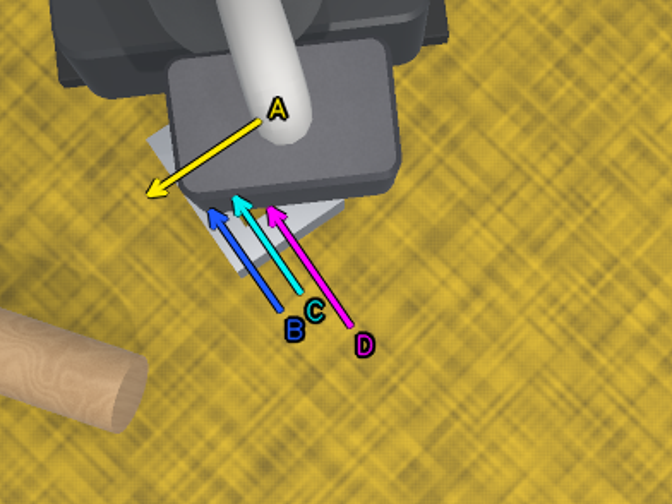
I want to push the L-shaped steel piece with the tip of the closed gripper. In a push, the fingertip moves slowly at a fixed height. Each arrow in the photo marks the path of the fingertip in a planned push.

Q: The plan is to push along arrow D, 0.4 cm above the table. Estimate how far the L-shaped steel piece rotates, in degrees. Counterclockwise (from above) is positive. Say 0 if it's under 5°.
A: 8
